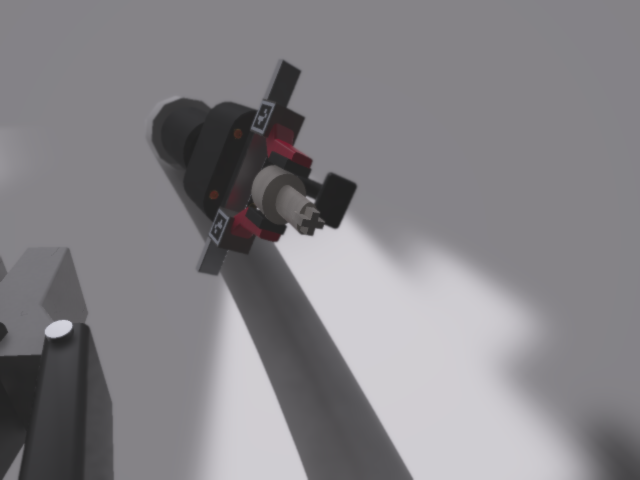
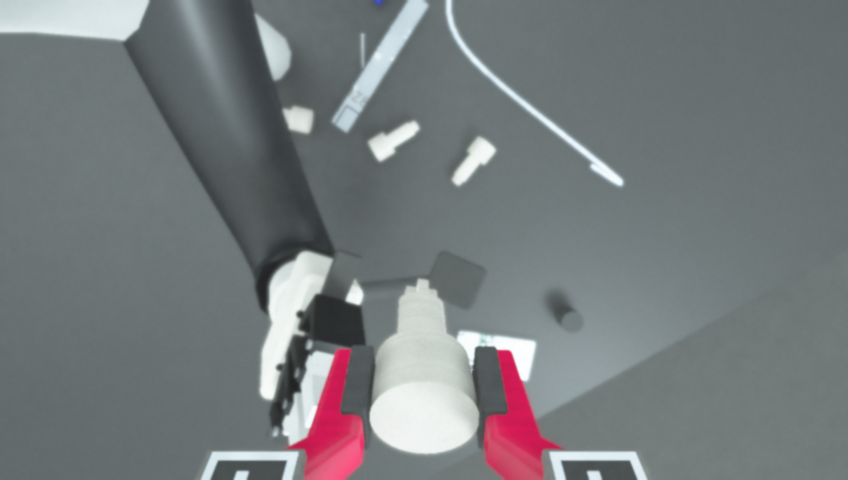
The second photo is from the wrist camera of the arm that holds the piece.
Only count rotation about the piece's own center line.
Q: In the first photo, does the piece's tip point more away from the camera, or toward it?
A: toward
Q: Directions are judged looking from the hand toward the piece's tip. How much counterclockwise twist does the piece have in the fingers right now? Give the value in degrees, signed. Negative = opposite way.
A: -9.5
